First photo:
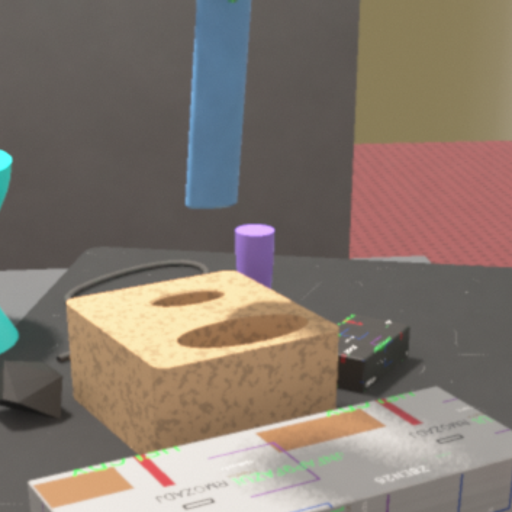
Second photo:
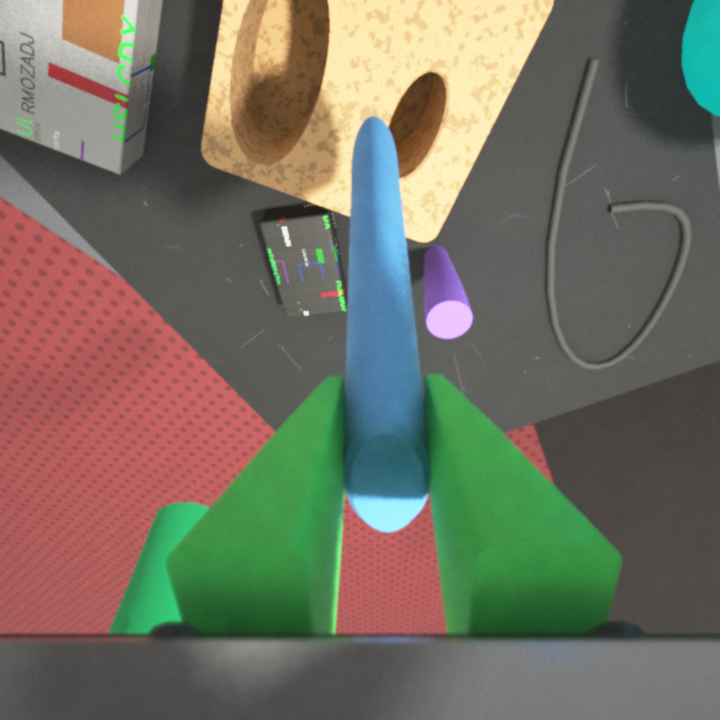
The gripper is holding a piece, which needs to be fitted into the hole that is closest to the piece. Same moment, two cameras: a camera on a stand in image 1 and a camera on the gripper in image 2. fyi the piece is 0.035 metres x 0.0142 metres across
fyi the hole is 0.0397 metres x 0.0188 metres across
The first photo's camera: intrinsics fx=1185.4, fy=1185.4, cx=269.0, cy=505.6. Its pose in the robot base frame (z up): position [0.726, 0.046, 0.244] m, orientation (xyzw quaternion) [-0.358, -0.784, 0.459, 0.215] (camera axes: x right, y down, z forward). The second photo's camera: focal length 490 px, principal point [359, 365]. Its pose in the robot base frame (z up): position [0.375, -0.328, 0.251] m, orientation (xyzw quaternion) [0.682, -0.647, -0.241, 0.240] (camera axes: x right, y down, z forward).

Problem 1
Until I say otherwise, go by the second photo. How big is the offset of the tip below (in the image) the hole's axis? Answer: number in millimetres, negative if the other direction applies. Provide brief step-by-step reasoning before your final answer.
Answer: Tip at [374, 173], hole at [413, 129]
Gap along the axis ≈ 47.6 mm
Pushed straight in, it lands at [374, 131]
Its miss has a component of 2.3 px toward the bottom of the picture
Scale that way ≈ 2.83 px/mm
Offset = 2.3 / 2.83 = 0.8 mm
So: 0.8
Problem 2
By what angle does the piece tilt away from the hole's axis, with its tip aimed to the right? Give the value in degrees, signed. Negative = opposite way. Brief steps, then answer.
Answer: Tip at [374, 173]
50 mm back along its center line: [378, 274]
If it were straight, that would be at [375, 248]
The difference has a component of 3.6 px to the right
At about 4.29 px/mm, that's 3.6 / 4.29 = 0.8 mm
Its tail end leans asin(0.8 / 50) = 1° that way, so its tip points to the left
So: -1
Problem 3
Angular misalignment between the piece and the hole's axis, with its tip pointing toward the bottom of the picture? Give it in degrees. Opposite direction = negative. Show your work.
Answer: Tip at [374, 173]
50 mm back along its center line: [378, 274]
If it were straight, that would be at [375, 248]
The difference has a component of 27.6 px toward the bottom of the picture
At about 3.87 px/mm, that's 27.6 / 3.87 = 7.1 mm
Its tail end leans asin(7.1 / 50) = 8° that way, so its tip points toward the top of the picture
So: -8
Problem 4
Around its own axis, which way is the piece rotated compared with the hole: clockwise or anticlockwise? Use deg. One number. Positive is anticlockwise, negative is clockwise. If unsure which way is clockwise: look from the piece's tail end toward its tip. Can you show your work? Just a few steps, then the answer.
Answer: Across its tip, its midline runs from [355, 174] to [393, 173]
Matched to the hole, that would run from [356, 167] to [392, 180]
So it's rolled about 23° anticlockwise
So: 23
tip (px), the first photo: [211, 205]
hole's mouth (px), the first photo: [188, 297]
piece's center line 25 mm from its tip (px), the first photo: [215, 150]
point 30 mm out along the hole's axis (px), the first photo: [187, 237]
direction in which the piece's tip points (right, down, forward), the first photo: [-0.08, 0.92, 0.37]
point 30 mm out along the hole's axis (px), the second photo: [419, 153]
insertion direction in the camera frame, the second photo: [0.02, -0.64, 0.77]
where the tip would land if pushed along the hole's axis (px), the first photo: [213, 303]
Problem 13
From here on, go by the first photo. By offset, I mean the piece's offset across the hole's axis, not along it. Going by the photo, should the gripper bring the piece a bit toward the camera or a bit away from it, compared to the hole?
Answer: A bit away from the camera, 9.3 mm.
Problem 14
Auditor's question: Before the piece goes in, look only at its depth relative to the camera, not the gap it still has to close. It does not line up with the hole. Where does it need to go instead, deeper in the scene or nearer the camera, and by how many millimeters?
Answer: Deeper in the scene, 9.3 mm
